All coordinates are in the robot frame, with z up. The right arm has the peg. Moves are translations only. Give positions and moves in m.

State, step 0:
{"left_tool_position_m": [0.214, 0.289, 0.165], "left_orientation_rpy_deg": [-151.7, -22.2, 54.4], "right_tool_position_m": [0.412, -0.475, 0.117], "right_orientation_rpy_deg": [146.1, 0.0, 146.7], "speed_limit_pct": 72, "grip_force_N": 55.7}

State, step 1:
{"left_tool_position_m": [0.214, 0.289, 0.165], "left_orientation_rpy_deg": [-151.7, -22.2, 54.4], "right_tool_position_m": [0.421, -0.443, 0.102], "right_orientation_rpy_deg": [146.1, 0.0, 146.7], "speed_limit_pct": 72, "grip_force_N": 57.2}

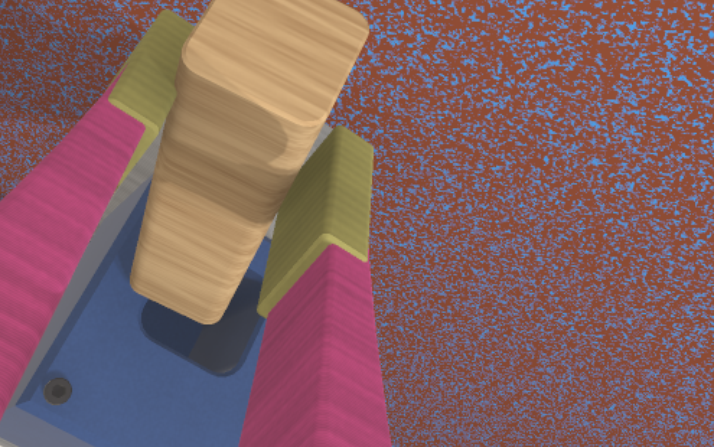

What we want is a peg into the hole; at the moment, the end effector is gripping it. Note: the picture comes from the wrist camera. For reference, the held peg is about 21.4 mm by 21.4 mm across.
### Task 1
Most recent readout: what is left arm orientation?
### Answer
[-151.7, -22.2, 54.4]
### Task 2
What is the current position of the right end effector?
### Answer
[0.421, -0.443, 0.102]
